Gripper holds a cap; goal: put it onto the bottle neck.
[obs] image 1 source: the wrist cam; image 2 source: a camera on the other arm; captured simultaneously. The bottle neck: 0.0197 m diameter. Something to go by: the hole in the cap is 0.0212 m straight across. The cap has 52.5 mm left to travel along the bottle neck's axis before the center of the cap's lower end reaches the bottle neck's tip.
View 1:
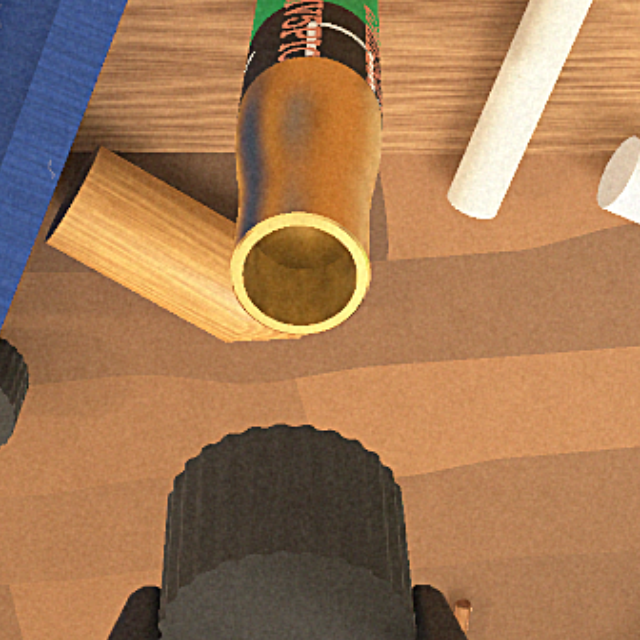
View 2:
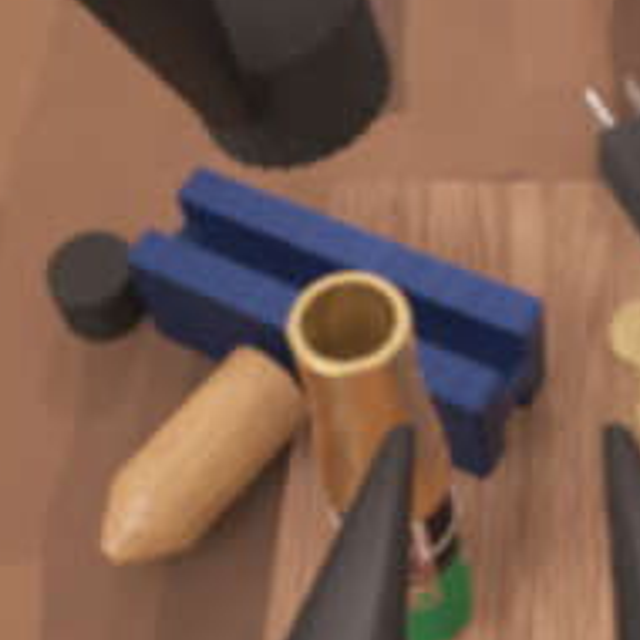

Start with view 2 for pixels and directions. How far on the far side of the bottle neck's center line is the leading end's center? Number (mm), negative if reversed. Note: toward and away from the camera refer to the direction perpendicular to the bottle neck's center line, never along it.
0
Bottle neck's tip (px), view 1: (299, 276)
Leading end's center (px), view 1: (285, 510)
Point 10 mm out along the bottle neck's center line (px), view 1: (297, 313)
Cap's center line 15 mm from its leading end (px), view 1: (286, 617)
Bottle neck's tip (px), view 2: (348, 320)
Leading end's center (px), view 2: (297, 93)
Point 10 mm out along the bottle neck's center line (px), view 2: (338, 284)
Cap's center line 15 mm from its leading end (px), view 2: (263, 13)
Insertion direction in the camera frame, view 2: [0.05, 0.63, 0.77]
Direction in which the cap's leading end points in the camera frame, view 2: [0.17, 0.59, 0.79]
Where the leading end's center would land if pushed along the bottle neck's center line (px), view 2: (351, 321)
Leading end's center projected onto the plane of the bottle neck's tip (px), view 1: (300, 272)
